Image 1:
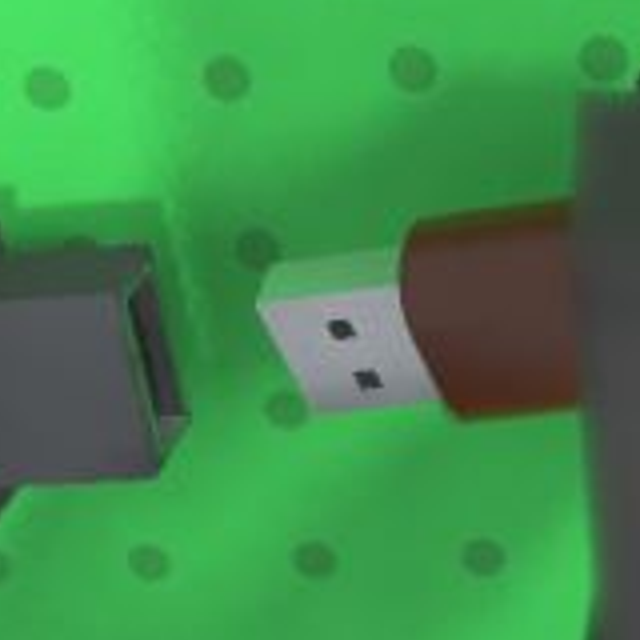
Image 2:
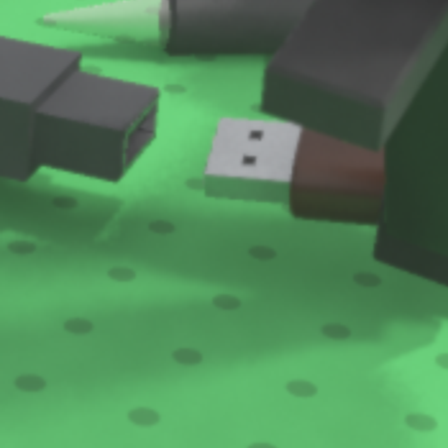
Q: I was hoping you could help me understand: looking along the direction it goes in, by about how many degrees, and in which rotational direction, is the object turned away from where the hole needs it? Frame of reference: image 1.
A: 16.3° counterclockwise
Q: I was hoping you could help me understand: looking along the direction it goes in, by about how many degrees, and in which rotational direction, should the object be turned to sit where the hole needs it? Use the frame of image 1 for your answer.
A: 16.3° clockwise
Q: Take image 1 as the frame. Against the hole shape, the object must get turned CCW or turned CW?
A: CW
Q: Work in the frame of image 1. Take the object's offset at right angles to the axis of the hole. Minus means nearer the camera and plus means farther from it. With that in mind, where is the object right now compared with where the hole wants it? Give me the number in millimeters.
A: +0.8 mm
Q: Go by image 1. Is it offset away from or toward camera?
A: Away
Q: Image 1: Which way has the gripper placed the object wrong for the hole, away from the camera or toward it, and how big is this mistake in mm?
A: Away from the camera, 0.8 mm.
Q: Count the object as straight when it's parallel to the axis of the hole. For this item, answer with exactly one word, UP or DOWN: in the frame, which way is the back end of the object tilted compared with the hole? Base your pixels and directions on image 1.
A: UP
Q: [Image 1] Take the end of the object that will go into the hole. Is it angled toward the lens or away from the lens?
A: Away from the lens
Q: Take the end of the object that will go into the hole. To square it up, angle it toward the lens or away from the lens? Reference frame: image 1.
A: Toward the lens
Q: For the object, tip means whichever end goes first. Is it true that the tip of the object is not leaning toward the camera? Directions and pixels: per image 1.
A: Yes
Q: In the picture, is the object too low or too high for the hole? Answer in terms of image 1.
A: It's too high in the picture.
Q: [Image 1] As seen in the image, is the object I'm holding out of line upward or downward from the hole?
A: upward
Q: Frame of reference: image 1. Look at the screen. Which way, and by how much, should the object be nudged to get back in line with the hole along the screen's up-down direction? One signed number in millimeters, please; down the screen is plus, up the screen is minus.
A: +0.7 mm
